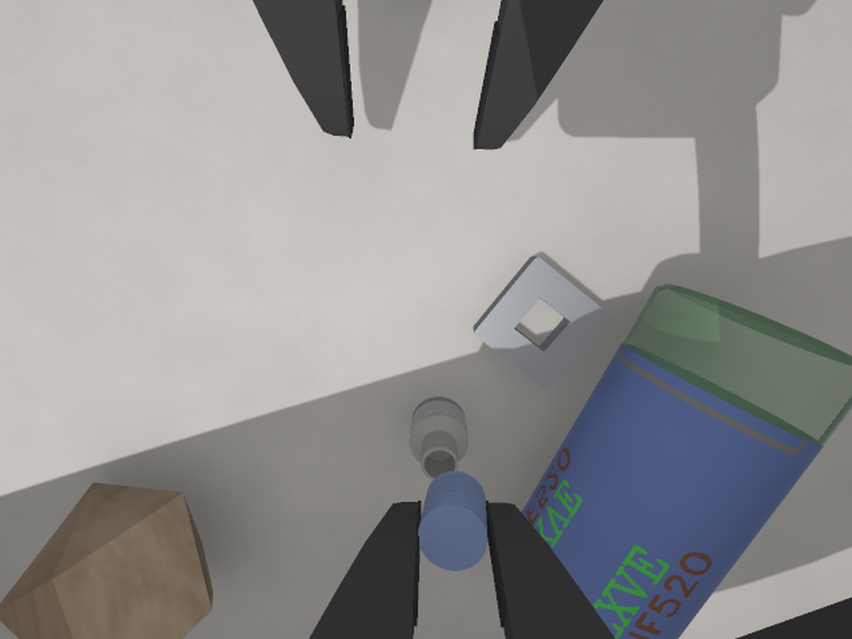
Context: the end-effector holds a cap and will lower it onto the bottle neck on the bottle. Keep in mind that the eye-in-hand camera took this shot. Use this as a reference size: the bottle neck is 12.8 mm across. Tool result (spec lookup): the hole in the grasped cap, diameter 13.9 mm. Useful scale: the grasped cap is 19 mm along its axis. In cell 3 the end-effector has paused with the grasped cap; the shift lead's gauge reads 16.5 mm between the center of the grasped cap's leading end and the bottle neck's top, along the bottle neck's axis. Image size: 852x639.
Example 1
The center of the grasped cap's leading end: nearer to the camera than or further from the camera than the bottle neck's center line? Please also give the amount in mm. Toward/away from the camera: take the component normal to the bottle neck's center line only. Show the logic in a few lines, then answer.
Leading end at (455, 498), bottle neck at (439, 464)
Gap along the axis ≈ 16.5 mm
Pushed straight on, it lands at (453, 467)
Its miss has a component of 3.4 px further from the camera
Scale that way ≈ 2.66 px/mm
Offset = 3.4 / 2.66 = 1.3 mm
Answer: further, 1.3 mm
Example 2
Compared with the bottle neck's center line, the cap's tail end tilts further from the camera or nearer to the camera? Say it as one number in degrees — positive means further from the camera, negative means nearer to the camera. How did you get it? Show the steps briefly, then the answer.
If it were straight, the cap would be seen about 36° from end-on
It's seen about 29° from end-on
Its tail end leans 36 - 29 = 7° nearer to the camera, so its leading end points further from the camera
Answer: -7
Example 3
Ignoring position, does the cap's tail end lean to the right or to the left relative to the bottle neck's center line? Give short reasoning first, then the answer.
Leading end at (455, 498)
10 mm back along its center line: (454, 518)
If it were straight, that would be at (457, 522)
The difference has a component of 3.4 px to the left
At about 3.65 px/mm, that's 3.4 / 3.65 = 0.9 mm
Its tail end leans asin(0.9 / 10) = 5° that way, so its leading end points to the right
Answer: left
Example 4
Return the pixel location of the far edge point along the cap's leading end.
(457, 527)
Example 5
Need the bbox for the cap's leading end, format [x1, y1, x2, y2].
[426, 470, 485, 527]
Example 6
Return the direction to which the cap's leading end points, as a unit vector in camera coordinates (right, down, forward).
[0.11, -0.10, 0.99]
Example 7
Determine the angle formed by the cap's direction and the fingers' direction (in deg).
14°
